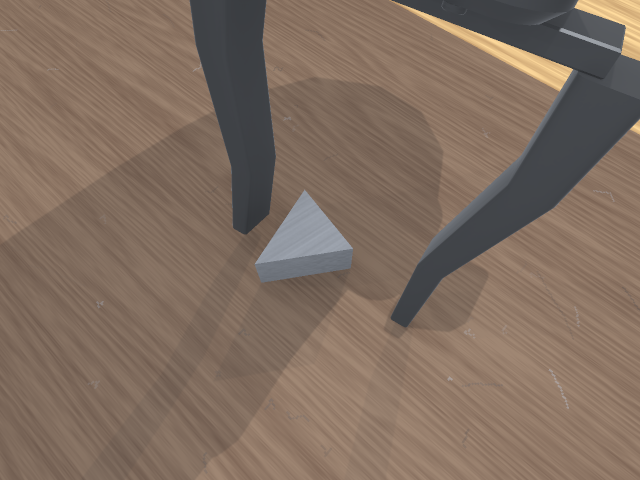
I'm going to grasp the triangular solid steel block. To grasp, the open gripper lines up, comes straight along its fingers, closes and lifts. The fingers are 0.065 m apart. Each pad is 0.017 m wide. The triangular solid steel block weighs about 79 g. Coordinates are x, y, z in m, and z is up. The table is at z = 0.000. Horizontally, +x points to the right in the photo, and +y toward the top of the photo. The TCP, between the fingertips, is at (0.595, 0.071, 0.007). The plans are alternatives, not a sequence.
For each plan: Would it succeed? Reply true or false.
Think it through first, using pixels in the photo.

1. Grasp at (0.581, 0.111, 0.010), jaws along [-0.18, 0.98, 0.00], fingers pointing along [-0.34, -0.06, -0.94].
Open fingertips: (281, 117) and (304, 240)
Their height above the table: 0.010 m
Way in: a finger hits the triangular solid steel block at (335, 228).
Answer: false

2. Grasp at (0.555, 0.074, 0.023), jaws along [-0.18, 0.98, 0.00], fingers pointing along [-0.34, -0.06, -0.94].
Open fingertips: (212, 166) and (225, 322)
Their height above the table: 0.023 m
Way in: clear.
Between the pads: nothing. They close 0.003 m to the side of it.
Answer: false
